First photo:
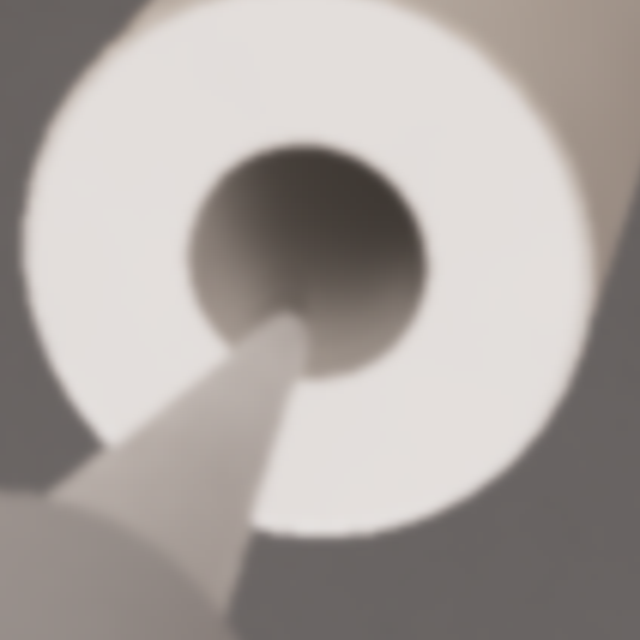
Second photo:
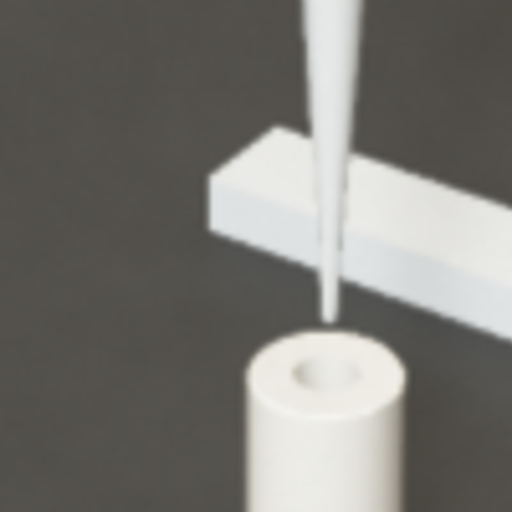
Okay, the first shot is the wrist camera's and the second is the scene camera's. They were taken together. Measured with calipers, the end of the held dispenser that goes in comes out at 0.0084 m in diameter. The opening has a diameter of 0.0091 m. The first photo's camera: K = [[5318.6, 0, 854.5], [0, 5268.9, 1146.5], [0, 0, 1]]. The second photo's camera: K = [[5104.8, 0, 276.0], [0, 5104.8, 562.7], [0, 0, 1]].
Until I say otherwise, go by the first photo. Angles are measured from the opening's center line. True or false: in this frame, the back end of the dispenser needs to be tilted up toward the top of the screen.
False
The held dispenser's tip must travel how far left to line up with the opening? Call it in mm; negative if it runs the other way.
0.4
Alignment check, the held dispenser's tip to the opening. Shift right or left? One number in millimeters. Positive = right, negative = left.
-0.4
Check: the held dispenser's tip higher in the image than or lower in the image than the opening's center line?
Lower
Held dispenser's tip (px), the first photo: (285, 338)
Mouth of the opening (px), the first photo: (307, 262)
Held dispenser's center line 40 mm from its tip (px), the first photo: (100, 607)
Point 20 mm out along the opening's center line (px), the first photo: (232, 392)
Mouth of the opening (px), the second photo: (326, 373)
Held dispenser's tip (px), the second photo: (329, 318)
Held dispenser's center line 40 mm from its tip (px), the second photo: (332, 50)
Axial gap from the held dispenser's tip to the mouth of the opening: 9.3 mm
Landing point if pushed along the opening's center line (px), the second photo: (329, 376)
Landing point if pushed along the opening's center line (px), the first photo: (318, 281)
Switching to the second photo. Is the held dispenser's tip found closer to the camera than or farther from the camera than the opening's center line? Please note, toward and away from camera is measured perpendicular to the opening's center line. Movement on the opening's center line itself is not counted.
Closer
